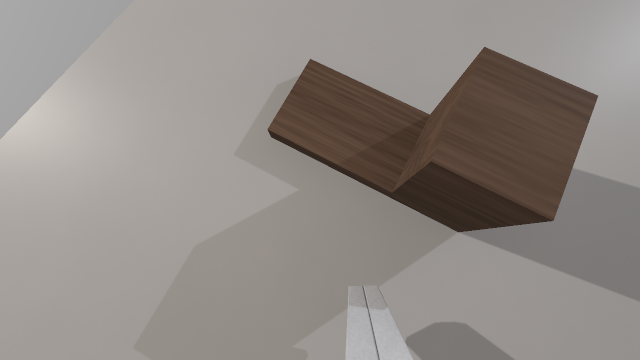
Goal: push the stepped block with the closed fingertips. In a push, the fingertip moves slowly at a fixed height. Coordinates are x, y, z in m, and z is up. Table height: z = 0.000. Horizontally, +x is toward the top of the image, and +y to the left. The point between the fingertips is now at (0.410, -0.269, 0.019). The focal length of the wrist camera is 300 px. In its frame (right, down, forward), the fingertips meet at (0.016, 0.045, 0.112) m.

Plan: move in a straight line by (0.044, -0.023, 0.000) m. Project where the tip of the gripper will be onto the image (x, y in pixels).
(414, 185)

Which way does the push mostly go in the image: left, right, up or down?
up

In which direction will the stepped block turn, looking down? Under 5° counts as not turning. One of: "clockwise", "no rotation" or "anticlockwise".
no rotation
